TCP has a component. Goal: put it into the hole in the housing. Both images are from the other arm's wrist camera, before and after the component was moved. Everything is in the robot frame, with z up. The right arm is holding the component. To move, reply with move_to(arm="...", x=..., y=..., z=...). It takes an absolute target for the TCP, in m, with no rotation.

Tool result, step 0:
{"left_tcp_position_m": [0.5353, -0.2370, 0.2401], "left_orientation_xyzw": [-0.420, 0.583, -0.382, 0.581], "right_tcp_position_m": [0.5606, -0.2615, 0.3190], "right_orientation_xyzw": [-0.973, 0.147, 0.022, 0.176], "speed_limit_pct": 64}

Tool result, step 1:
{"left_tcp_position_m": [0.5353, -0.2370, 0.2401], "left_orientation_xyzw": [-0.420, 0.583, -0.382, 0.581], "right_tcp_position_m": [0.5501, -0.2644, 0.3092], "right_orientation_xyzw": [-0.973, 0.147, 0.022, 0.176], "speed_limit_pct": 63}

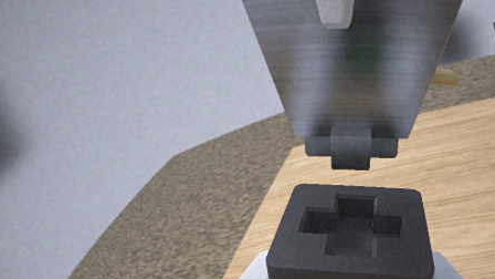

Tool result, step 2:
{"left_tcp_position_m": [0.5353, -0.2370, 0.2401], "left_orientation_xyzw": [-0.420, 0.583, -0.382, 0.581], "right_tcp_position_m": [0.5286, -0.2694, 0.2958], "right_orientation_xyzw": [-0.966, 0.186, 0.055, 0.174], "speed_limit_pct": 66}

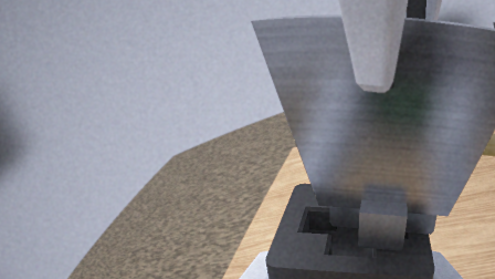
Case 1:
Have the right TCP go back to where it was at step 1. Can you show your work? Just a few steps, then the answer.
Now at [0.5286, -0.2694, 0.2958]
Move by [0.0215, 0.0050, 0.0134]
x: 0.5286 + 0.0215 = 0.5501
y: -0.2694 + 0.0050 = -0.2644
z: 0.2958 + 0.0134 = 0.3092
=> move_to(arm="right", x=0.5501, y=-0.2644, z=0.3092)
